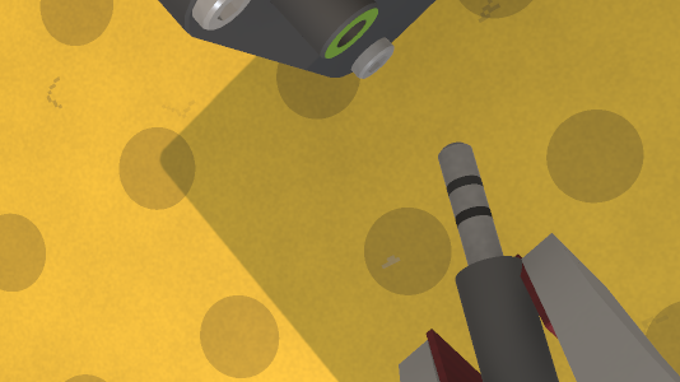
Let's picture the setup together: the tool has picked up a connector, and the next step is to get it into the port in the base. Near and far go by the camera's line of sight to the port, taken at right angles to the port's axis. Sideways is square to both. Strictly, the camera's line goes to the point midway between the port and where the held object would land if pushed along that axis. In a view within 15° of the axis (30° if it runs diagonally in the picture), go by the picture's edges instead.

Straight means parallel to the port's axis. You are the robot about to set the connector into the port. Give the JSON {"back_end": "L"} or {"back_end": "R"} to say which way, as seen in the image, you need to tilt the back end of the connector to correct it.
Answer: {"back_end": "R"}
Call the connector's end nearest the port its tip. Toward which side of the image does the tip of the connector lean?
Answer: Right
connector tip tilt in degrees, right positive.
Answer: 23
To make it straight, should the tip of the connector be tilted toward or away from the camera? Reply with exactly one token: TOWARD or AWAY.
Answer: TOWARD
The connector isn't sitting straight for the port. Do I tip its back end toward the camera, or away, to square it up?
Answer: Away
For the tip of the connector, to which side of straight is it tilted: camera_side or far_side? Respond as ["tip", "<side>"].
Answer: ["tip", "far_side"]
